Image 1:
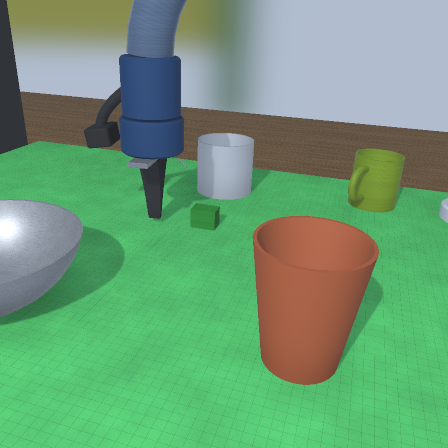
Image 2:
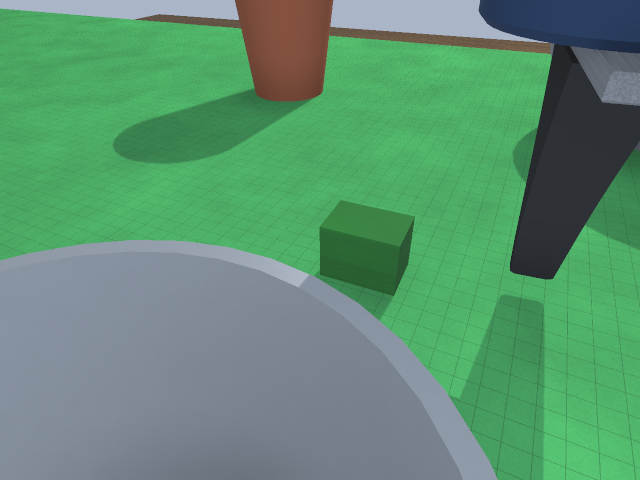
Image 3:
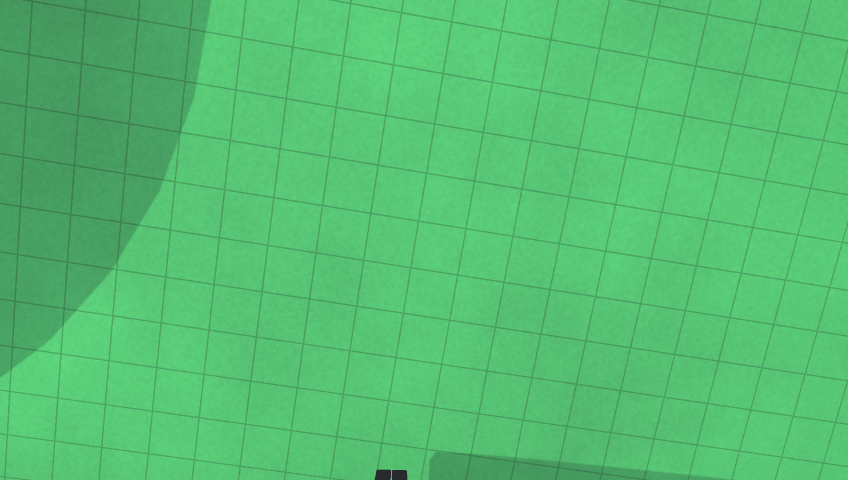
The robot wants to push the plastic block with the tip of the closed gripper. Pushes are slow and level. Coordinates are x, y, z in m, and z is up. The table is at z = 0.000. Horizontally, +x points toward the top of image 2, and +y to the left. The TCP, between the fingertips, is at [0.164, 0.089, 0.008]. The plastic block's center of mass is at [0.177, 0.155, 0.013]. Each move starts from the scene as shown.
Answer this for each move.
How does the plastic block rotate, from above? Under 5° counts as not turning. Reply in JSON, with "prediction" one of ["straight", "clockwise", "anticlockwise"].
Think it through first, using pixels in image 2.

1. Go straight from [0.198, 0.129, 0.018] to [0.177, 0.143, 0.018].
Center of mass: [366, 246]
Path: [418, 209] to [395, 235]
Looking along the push, its line passes 0.010 m left of the center of mass.
Pushing on the left turns it clockwise.
Answer: {"prediction": "clockwise"}

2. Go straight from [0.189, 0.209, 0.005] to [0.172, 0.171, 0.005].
Center of mass: [366, 246]
Path: [244, 245] to [328, 268]
Looking along the push, its line passes 0.011 m right of the center of mass.
Pushing on the right turns it counterclockwise.
Answer: {"prediction": "anticlockwise"}

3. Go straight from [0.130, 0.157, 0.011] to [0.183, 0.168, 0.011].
Center of mass: [366, 246]
Path: [371, 333] to [334, 241]
Looking along the push, its line passes 0.012 m left of the center of mass.
Pushing on the left turns it clockwise.
Answer: {"prediction": "clockwise"}

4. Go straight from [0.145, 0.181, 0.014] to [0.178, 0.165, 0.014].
Center of mass: [366, 246]
Path: [302, 297] to [341, 241]
Looking along the push, its line passes 0.010 m left of the center of mass.
Pushing on the left turns it clockwise.
Answer: {"prediction": "clockwise"}

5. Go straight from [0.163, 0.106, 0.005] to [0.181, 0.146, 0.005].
Center of mass: [366, 246]
Path: [487, 279] to [383, 253]
Looking along the push, its line passes 0.008 m right of the center of mass.
Pushing on the right turns it counterclockwise.
Answer: {"prediction": "anticlockwise"}

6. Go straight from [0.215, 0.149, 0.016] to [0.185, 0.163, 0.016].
Center of mass: [366, 246]
Path: [371, 195] to [347, 230]
Looking along the push, its line passes 0.011 m right of the center of mass.
Pushing on the right turns it counterclockwise.
Answer: {"prediction": "anticlockwise"}

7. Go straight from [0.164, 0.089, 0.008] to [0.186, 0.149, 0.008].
Center of mass: [366, 246]
Path: [529, 273] to [375, 243]
Looking along the push, its line passes 0.010 m right of the center of mass.
Pushing on the right turns it counterclockwise.
Answer: {"prediction": "anticlockwise"}

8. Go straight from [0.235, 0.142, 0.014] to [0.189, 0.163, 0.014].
Center of mass: [366, 246]
Path: [380, 179] to [346, 228]
Looking along the push, its line passes 0.012 m right of the center of mass.
Pushing on the right turns it counterclockwise.
Answer: {"prediction": "anticlockwise"}
